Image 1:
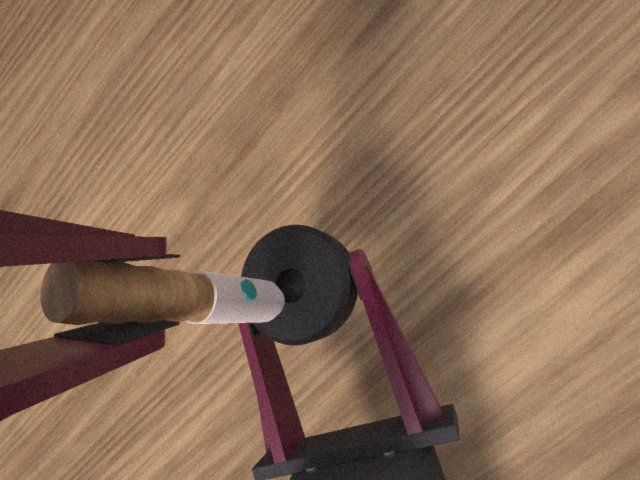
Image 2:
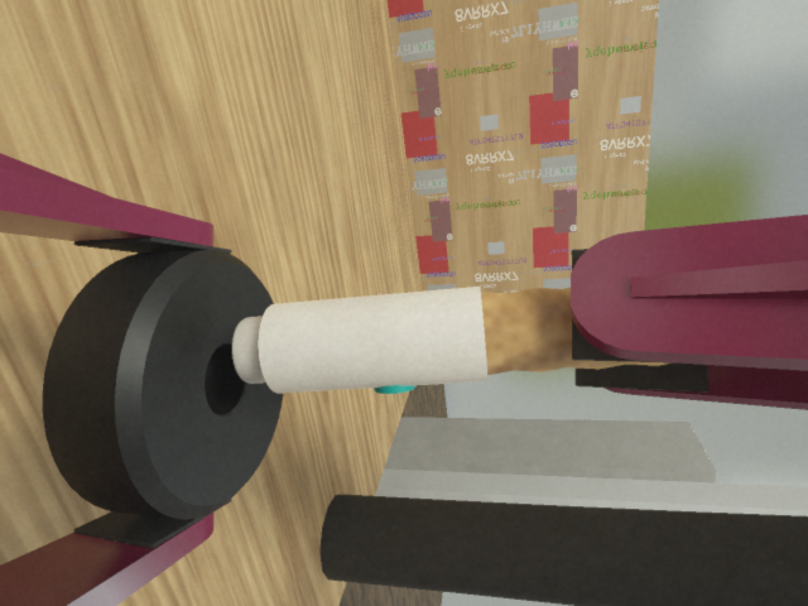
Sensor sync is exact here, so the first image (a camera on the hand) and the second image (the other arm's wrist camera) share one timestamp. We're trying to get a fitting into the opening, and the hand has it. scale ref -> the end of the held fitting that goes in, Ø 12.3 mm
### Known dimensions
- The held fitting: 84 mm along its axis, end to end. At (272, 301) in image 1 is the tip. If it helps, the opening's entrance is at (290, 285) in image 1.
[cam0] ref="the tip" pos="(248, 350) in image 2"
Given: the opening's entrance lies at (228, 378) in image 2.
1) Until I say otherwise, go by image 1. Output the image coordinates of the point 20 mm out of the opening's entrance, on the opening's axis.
(267, 285)
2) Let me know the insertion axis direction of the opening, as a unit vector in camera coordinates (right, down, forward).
[0.34, 0.12, 0.93]
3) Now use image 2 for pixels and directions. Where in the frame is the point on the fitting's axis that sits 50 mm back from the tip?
(523, 330)
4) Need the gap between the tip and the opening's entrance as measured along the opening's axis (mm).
7.4 mm
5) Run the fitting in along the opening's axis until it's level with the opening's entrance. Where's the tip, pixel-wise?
(212, 349)
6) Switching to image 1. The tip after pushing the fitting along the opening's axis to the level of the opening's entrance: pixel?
(280, 301)
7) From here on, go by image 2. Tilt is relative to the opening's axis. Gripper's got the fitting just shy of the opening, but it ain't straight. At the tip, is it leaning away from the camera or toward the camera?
Toward
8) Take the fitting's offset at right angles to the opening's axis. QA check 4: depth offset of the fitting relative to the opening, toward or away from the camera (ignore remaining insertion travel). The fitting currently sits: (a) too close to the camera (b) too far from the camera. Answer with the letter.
a
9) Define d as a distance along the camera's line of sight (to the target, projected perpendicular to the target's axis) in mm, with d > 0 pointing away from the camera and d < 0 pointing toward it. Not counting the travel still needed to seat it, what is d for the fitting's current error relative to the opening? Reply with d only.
-5.7
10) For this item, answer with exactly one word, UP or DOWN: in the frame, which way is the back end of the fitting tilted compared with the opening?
UP
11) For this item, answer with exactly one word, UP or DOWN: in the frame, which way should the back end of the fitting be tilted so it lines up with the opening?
DOWN
